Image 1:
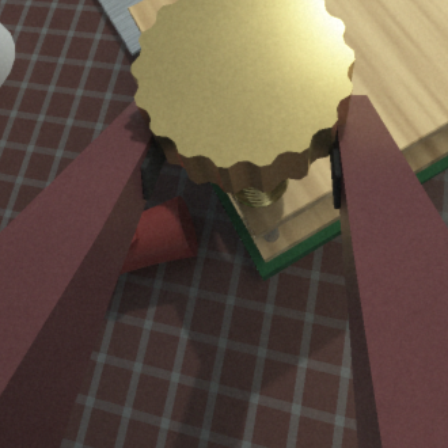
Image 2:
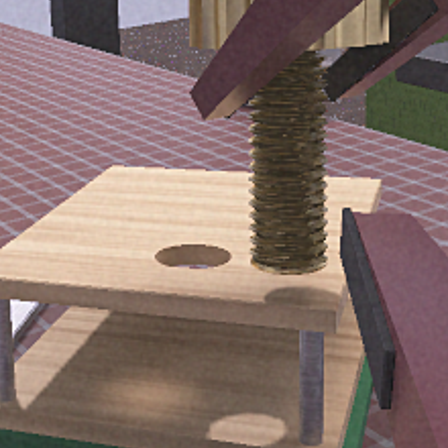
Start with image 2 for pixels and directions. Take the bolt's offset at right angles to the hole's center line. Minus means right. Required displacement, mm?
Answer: 20.3 mm

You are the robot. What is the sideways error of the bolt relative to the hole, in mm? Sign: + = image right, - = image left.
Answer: +20.3 mm

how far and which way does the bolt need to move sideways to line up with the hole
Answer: 20.3 mm left

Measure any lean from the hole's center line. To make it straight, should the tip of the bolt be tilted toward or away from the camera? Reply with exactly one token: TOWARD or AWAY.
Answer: AWAY

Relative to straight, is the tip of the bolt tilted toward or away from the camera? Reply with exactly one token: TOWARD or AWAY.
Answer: TOWARD

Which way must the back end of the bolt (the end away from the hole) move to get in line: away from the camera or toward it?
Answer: Toward it

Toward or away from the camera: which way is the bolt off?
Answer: Toward the camera
